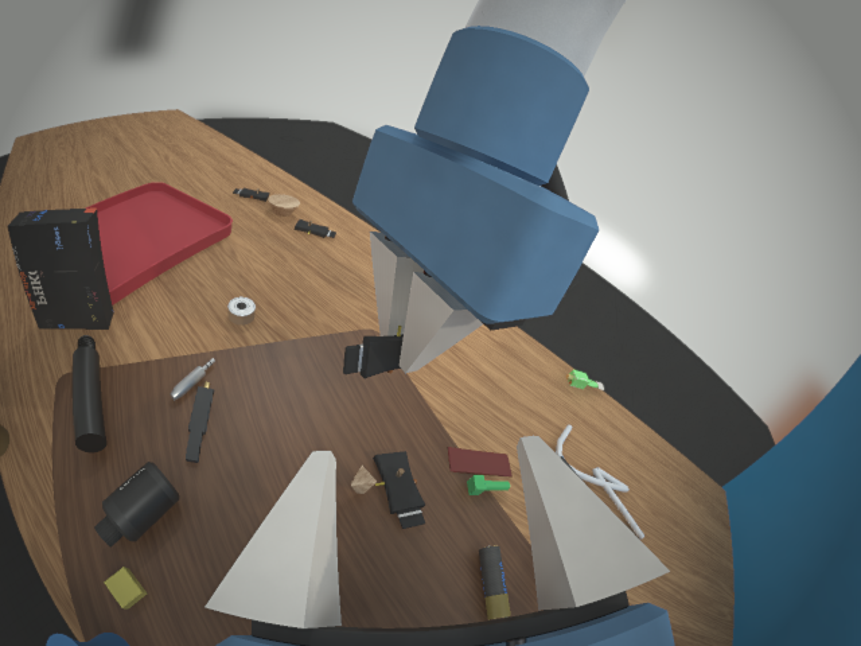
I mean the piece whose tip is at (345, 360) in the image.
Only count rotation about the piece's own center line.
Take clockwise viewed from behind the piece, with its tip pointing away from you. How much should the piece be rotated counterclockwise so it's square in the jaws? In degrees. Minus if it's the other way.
15
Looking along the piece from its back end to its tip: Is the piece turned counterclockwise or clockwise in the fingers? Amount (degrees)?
clockwise, 15°
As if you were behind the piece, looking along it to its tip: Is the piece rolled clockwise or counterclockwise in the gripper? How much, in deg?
clockwise, 15°
